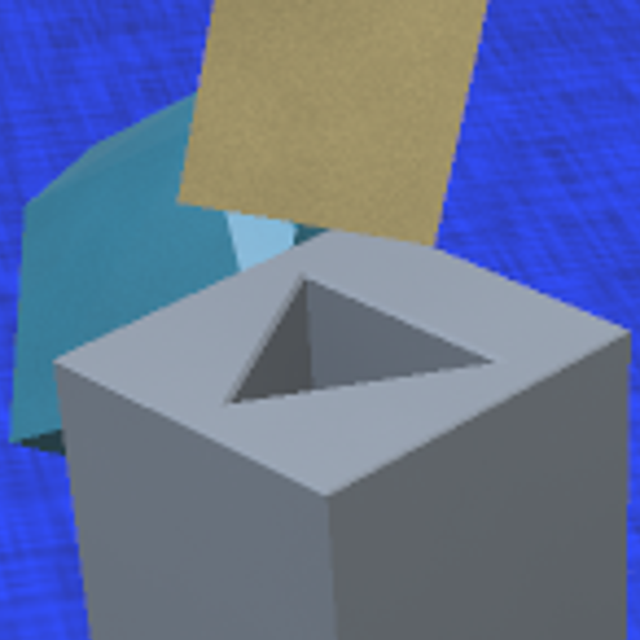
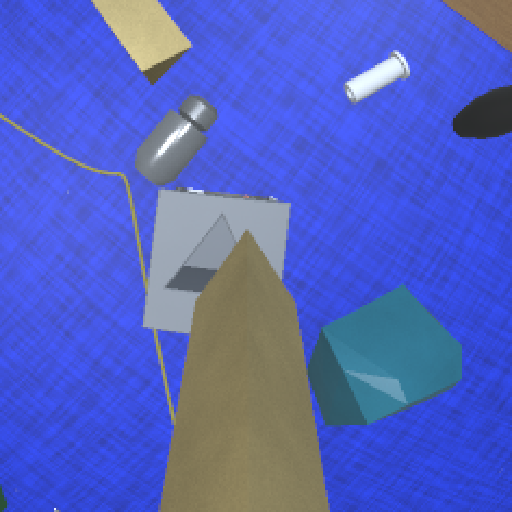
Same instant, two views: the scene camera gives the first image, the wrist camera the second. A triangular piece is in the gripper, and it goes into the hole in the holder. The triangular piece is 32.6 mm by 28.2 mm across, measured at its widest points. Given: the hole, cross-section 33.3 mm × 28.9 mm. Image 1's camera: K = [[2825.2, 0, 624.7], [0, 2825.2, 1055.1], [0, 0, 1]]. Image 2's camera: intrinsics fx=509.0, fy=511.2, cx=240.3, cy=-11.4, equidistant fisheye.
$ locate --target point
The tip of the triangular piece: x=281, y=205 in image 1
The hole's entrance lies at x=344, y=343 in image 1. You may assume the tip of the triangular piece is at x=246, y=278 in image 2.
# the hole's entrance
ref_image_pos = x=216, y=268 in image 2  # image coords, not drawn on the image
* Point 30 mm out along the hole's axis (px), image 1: x=330, y=103
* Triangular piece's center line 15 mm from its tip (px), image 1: x=306, y=77
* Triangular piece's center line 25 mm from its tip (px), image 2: x=246, y=322
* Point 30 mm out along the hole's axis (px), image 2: x=213, y=282
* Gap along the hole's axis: 14 mm
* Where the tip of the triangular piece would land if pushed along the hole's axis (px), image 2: x=244, y=272
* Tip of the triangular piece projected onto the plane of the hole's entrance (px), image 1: x=289, y=316
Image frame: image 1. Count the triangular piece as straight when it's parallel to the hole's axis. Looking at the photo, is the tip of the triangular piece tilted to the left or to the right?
To the left.
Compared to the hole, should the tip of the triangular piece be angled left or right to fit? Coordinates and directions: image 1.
Right.
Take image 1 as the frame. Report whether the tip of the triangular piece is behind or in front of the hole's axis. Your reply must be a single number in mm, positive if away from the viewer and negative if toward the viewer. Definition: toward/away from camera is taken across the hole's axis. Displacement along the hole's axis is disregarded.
7
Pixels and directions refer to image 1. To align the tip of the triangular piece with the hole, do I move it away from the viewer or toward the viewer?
Toward
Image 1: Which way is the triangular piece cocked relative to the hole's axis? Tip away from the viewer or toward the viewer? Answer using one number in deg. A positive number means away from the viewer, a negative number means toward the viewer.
-15
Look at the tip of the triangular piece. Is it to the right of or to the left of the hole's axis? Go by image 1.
Left
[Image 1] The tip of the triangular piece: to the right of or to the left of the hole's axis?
Left
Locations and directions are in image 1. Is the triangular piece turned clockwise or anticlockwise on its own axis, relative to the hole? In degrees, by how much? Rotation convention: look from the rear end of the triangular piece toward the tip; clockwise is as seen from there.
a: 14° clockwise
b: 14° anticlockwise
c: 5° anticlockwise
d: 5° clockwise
c
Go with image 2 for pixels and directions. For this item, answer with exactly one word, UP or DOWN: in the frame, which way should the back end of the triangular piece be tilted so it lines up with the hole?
UP
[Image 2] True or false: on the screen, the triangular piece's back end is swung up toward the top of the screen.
False
